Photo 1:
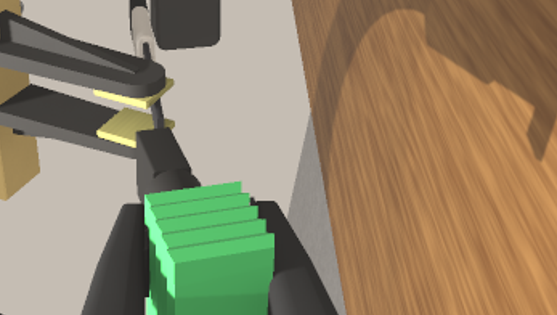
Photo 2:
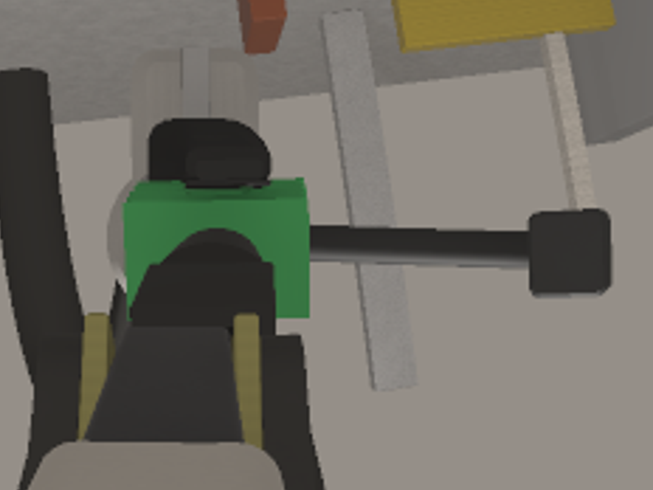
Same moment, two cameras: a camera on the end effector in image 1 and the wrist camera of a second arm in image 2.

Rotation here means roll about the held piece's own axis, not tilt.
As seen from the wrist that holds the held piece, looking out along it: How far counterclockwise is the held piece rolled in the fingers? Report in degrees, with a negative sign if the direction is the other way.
-0.2
